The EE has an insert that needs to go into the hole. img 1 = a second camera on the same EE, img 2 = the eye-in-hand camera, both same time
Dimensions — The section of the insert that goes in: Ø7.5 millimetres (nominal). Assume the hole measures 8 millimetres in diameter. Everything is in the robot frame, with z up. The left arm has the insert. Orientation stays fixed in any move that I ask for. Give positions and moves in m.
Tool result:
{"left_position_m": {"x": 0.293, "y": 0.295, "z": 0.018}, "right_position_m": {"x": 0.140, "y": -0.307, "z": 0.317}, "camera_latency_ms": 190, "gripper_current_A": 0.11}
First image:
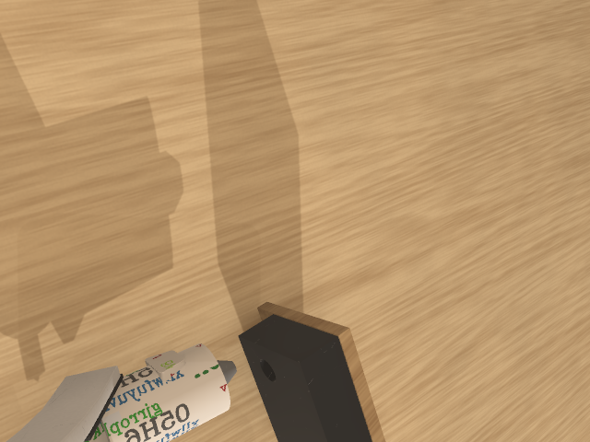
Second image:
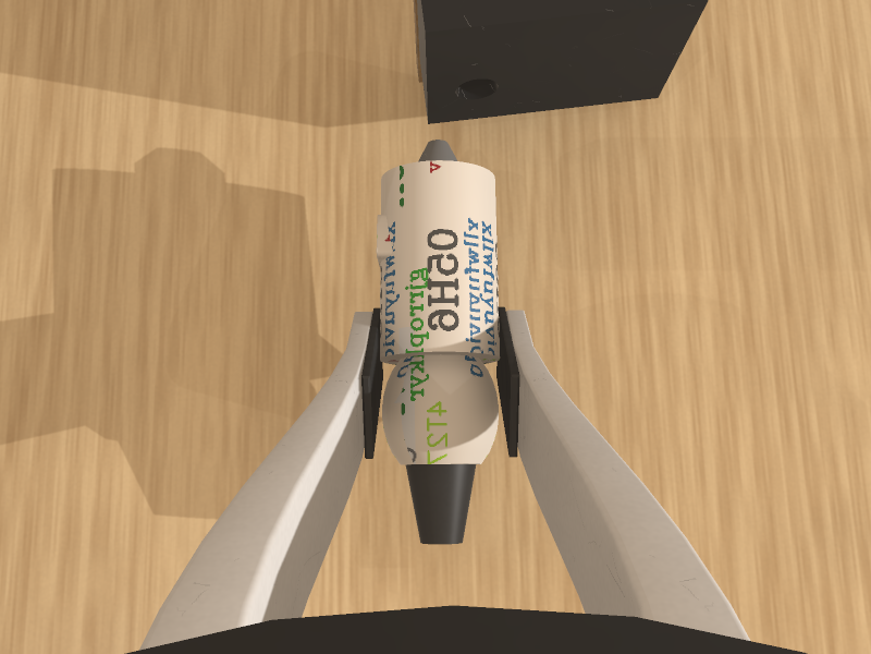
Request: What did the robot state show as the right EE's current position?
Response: {"x": 0.140, "y": -0.307, "z": 0.317}
